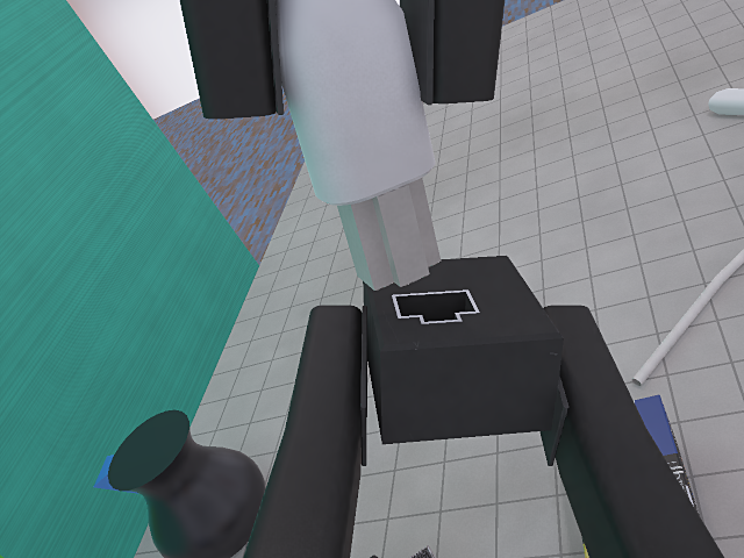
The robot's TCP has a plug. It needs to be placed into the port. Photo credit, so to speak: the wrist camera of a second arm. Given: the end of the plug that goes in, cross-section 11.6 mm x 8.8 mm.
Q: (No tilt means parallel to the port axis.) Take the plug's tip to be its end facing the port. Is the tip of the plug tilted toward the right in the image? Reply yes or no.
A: yes
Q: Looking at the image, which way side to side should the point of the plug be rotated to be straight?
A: Left
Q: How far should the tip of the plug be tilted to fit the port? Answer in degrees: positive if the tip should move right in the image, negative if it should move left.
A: -13°
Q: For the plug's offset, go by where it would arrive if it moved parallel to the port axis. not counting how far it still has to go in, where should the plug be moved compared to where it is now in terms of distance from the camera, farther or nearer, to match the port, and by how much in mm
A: farther, 1.3 mm
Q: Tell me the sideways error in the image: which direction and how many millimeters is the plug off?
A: Left, 5.6 mm
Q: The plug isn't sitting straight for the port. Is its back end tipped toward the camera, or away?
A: Toward
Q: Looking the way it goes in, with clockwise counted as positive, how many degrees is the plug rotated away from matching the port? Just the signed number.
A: -19
